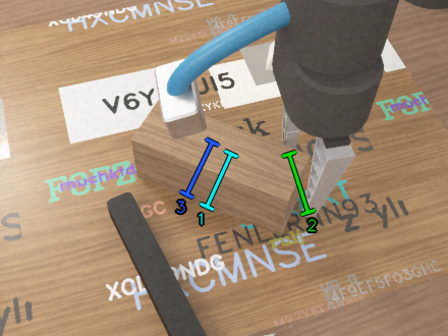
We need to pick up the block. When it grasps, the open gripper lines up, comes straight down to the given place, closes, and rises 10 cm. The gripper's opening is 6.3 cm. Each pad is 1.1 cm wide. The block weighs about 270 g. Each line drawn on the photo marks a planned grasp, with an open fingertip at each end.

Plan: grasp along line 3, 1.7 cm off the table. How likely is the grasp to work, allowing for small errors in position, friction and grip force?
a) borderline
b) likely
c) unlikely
b
